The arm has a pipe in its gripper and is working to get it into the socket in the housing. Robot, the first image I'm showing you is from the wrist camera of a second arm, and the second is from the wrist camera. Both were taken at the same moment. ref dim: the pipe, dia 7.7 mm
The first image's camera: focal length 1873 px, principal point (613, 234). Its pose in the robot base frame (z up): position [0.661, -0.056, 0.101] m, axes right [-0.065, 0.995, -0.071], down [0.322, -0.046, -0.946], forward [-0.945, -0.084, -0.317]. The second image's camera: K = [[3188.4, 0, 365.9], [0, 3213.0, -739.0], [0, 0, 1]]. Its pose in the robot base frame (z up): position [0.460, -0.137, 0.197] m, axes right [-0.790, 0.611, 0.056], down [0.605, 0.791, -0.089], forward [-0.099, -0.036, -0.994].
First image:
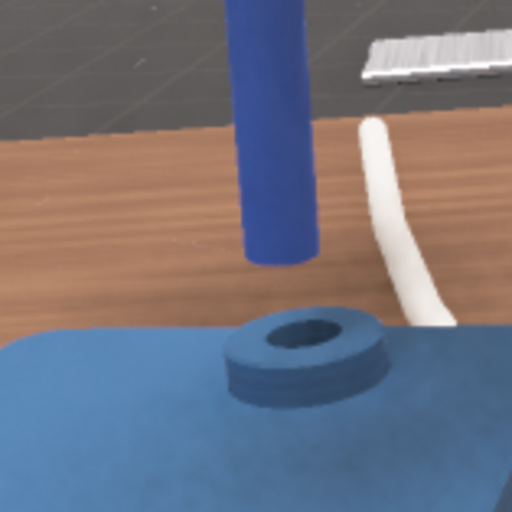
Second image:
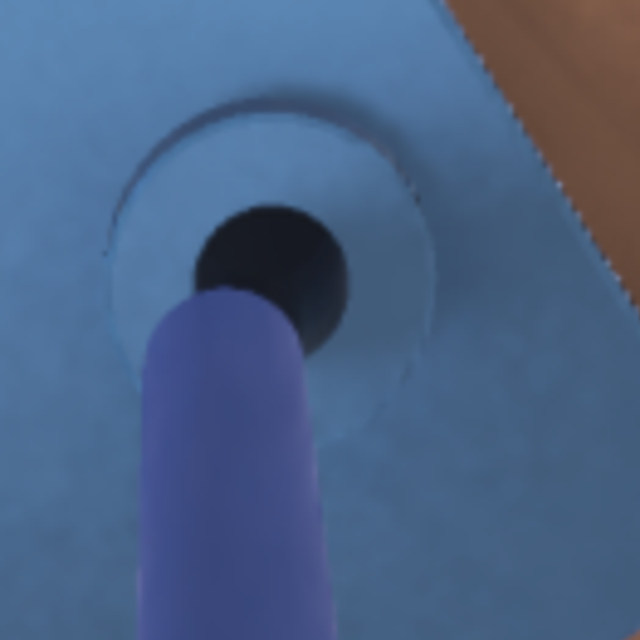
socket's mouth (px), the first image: (303, 333)
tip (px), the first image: (282, 252)
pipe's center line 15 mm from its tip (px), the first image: (272, 112)
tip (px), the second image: (223, 370)
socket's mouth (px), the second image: (270, 285)
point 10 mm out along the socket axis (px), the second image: (276, 333)
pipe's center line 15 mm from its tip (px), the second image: (229, 490)
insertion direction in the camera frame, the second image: [-0.06, 0.09, 0.99]
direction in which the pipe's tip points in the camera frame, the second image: [-0.06, 0.00, 1.00]
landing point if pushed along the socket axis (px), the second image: (221, 318)
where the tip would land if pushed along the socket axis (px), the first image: (294, 344)
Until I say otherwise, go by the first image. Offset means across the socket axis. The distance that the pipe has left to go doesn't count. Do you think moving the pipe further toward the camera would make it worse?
Yes
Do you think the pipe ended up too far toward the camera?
Yes
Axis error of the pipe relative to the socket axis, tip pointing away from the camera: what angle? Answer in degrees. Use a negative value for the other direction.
3.8
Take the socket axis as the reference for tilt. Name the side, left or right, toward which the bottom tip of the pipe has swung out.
left
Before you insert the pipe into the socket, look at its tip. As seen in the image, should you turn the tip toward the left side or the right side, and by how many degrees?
The right side, 3.3 degrees
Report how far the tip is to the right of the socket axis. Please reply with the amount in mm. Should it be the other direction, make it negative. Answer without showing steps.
-1.1
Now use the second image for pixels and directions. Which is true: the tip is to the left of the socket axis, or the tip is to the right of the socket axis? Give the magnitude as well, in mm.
left, 2.5 mm
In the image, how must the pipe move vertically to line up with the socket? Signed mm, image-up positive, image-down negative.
+1.6 mm
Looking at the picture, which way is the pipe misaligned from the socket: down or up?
Down
